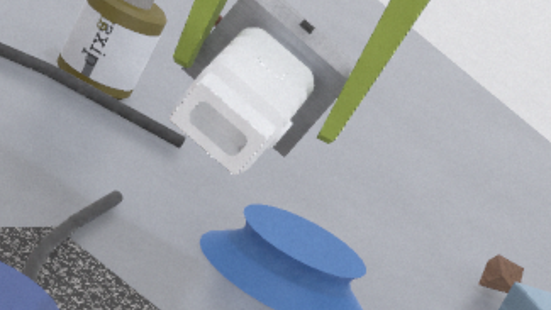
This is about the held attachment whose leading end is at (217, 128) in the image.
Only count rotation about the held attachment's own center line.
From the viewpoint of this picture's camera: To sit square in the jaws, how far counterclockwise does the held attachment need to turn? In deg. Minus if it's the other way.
+13
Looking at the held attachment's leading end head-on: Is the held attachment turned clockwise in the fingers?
Yes
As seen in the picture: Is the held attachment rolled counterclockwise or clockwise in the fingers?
Clockwise
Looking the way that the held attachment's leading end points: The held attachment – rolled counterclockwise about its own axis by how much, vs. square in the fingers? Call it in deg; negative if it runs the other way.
+13
